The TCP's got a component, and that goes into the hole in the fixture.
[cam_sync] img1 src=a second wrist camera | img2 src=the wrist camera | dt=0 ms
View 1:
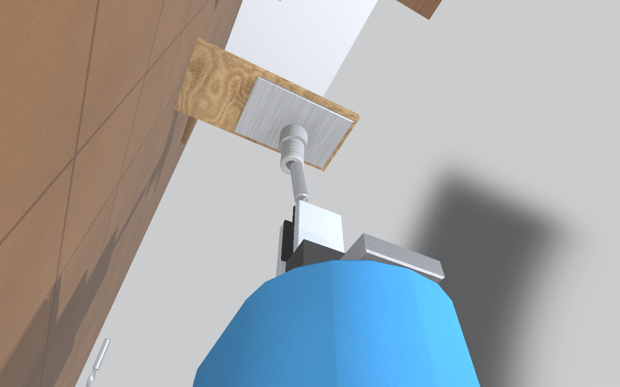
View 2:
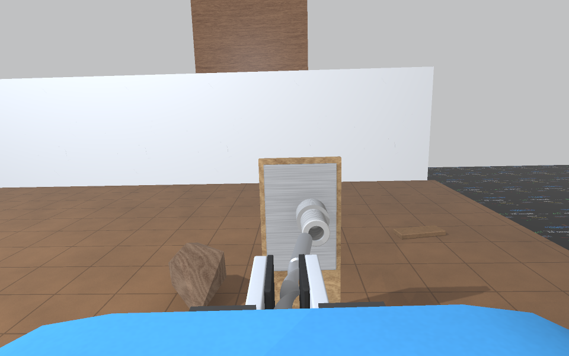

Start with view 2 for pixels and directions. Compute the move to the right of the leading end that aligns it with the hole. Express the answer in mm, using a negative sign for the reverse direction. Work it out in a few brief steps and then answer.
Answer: Leading end at [305, 239], hole at [316, 233]
Gap along the axis ≈ 7.2 mm
Pushed straight in, it lands at [304, 233]
Its miss has a component of 11.8 px to the left
Scale that way ≈ 2.11 px/mm
Offset = 11.8 / 2.11 = 5.6 mm
=> 5.6
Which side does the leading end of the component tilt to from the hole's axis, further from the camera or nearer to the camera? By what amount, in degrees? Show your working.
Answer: Leading end at [305, 239]
50 mm back along its center line: [291, 290]
If it were straight, that would be at [314, 298]
The difference has a component of 11.7 px nearer to the camera
At about 2.93 px/mm, that's 11.7 / 2.93 = 4.0 mm
Its tail end leans asin(4.0 / 50) = 5° that way, so its leading end points further from the camera
=> 5 degrees further
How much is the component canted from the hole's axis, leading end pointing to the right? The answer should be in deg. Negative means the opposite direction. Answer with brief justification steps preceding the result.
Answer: Leading end at [305, 239]
50 mm back along its center line: [291, 290]
If it were straight, that would be at [314, 298]
The difference has a component of 21.0 px to the left
At about 3.2 px/mm, that's 21.0 / 3.2 = 6.6 mm
Its tail end leans asin(6.6 / 50) = 8° that way, so its leading end points to the right
=> 8
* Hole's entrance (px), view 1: [291, 166]
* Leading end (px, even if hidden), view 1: [296, 166]
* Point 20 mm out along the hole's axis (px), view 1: [290, 188]
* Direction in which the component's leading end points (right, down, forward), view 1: [-0.11, -0.56, 0.82]
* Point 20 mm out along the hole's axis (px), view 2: [320, 250]
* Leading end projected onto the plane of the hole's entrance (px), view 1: [296, 158]
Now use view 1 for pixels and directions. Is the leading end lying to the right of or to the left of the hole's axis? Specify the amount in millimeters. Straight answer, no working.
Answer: 2.2 mm right
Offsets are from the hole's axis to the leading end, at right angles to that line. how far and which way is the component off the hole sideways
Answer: 2.2 mm right
